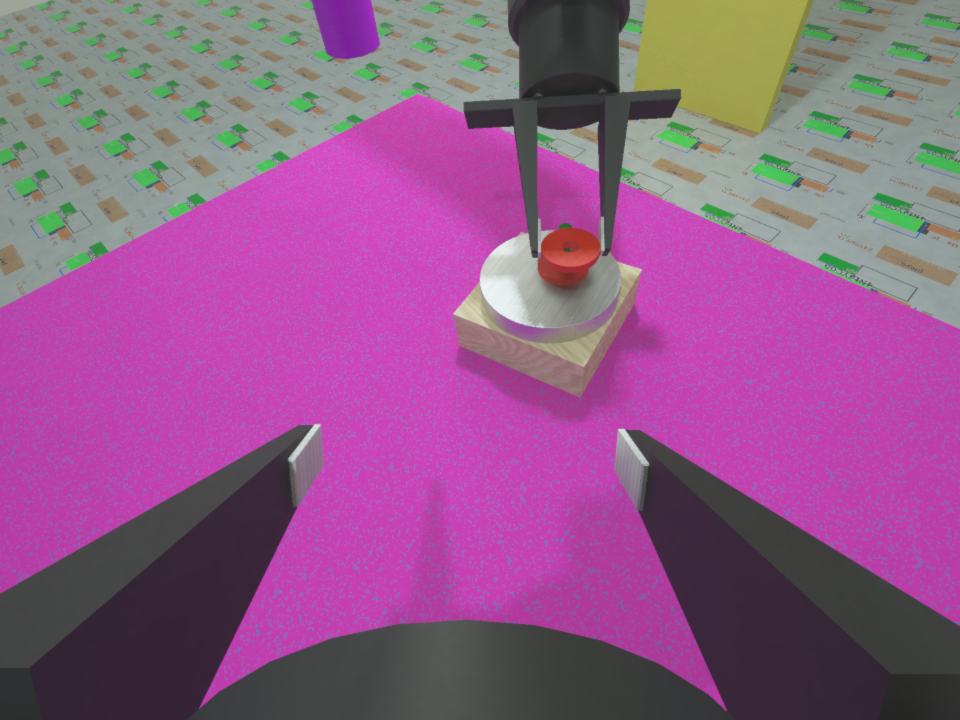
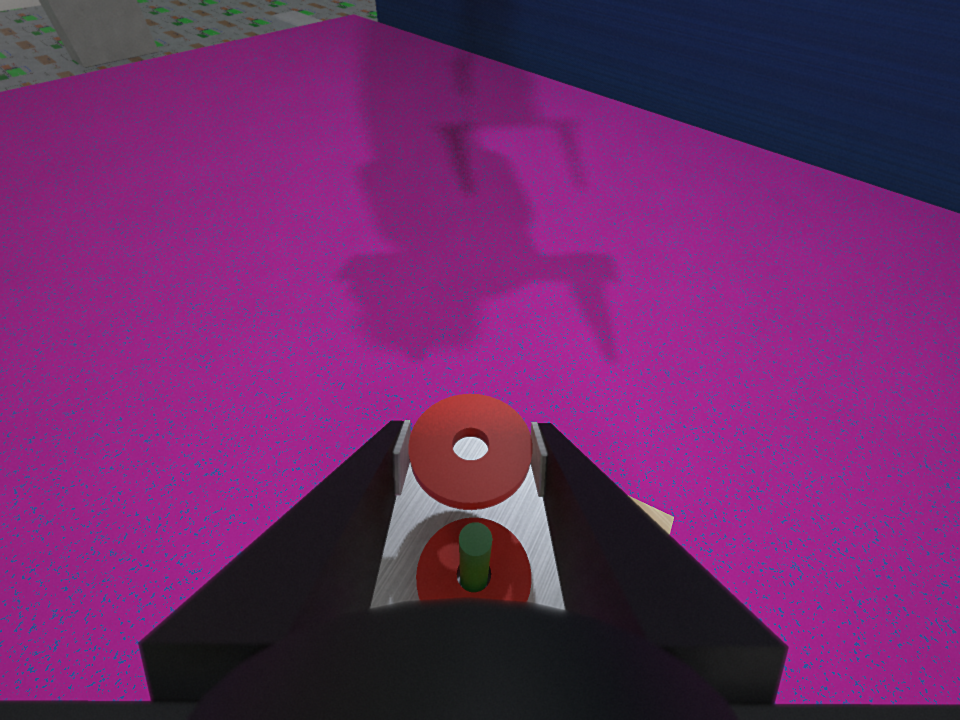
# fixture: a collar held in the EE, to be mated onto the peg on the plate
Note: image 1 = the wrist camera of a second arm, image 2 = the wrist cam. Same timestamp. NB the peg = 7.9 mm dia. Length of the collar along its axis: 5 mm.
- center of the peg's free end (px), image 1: (565, 227)
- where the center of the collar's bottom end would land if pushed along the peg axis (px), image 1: (569, 253)
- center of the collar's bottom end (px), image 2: (470, 452)
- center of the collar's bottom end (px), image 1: (569, 253)
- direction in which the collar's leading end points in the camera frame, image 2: [-0.02, 0.65, 0.76]
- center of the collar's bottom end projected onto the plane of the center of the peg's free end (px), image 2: (470, 452)
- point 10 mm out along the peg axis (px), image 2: (476, 522)
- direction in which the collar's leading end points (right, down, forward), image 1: [0.09, 0.61, 0.79]
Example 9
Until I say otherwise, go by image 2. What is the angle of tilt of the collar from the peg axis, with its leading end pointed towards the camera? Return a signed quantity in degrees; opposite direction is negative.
0
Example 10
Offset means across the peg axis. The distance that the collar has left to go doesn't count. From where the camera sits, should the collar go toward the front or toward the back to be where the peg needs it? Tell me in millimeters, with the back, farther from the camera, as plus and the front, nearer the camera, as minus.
-23 mm
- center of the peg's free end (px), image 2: (475, 538)
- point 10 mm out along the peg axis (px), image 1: (566, 212)
